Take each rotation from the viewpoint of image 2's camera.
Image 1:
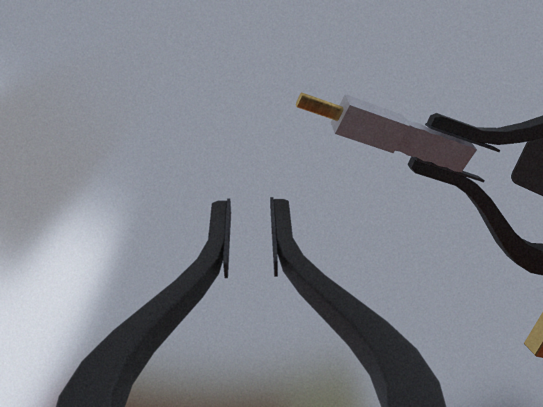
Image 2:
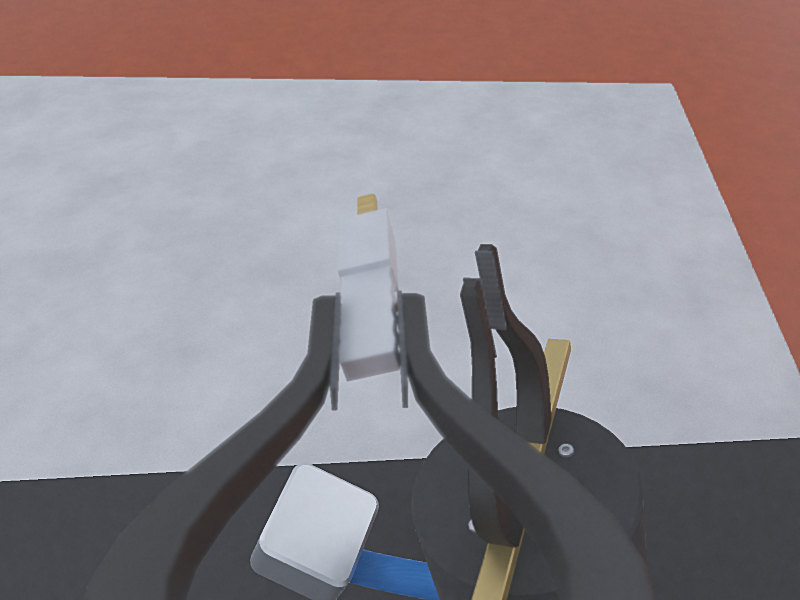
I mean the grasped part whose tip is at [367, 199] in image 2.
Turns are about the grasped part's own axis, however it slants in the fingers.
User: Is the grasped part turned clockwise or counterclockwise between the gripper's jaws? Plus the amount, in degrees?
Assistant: 13° counterclockwise

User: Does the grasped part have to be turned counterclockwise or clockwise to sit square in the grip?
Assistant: Clockwise
